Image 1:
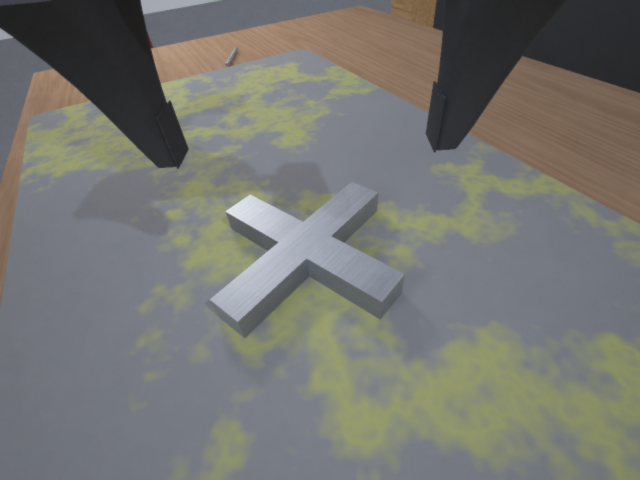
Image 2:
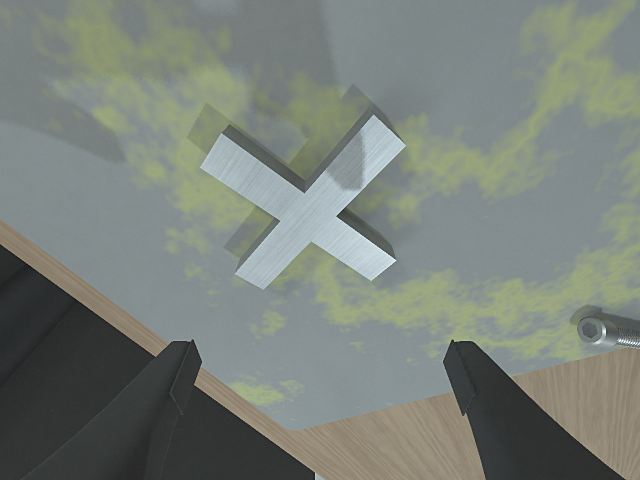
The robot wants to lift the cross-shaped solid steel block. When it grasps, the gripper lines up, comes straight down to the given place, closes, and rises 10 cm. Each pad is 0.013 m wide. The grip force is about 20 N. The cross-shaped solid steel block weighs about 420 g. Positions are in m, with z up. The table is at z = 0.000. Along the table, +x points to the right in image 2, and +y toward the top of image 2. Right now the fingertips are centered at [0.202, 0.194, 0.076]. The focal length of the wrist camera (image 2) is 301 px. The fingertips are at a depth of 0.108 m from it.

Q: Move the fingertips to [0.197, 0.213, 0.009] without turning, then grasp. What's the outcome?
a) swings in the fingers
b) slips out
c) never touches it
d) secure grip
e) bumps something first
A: d
